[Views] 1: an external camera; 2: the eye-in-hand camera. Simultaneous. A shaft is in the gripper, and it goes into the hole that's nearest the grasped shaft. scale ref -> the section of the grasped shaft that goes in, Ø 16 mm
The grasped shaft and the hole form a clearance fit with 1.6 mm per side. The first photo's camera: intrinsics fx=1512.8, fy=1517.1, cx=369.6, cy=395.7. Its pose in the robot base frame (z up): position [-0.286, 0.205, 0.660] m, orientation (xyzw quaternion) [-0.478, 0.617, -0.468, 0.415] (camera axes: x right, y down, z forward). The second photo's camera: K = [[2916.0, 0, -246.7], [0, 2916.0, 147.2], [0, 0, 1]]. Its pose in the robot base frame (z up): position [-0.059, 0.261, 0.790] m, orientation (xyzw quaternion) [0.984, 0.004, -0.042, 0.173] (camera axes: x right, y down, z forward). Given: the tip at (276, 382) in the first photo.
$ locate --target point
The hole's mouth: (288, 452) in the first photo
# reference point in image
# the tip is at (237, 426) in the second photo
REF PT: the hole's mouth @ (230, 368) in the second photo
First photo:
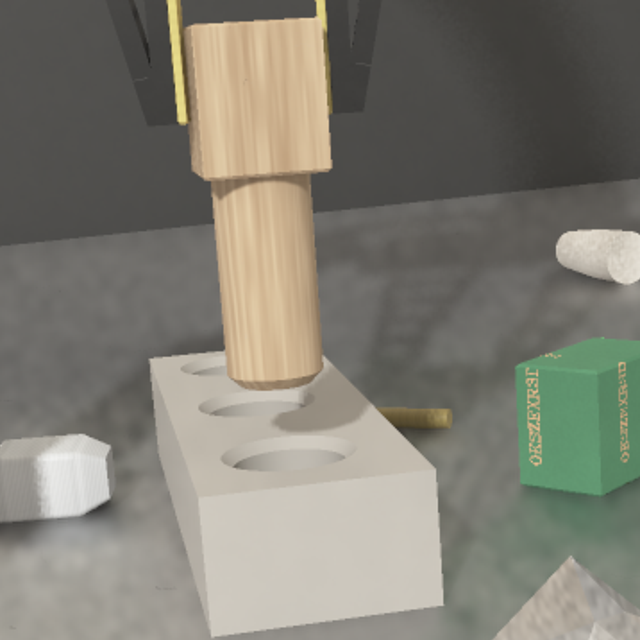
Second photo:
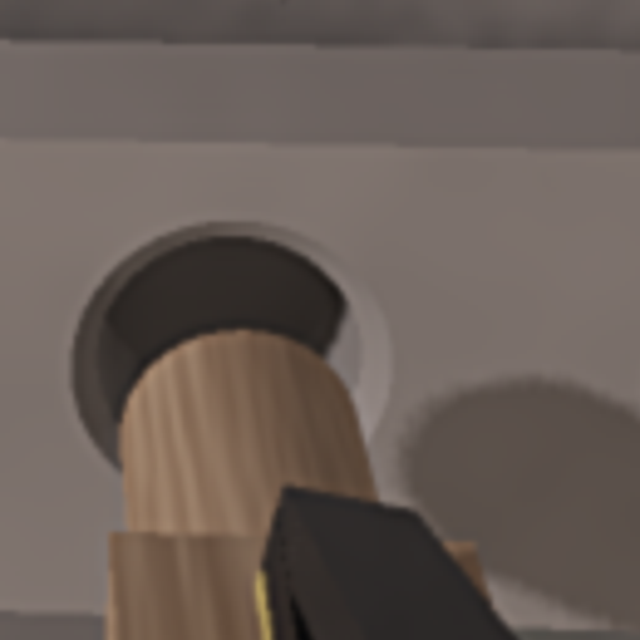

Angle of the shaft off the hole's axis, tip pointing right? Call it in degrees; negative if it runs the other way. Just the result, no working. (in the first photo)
0
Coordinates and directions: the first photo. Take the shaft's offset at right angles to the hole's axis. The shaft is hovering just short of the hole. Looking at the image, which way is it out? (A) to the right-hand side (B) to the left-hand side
B
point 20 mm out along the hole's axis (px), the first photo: (279, 335)
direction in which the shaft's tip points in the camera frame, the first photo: [0.06, 0.97, 0.22]
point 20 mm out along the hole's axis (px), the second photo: (251, 494)
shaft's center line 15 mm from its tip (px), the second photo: (254, 529)
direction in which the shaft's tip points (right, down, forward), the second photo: [0.08, -0.34, 0.94]
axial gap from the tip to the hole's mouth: 0.0122 m
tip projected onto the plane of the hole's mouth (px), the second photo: (225, 353)
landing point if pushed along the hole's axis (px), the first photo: (282, 454)
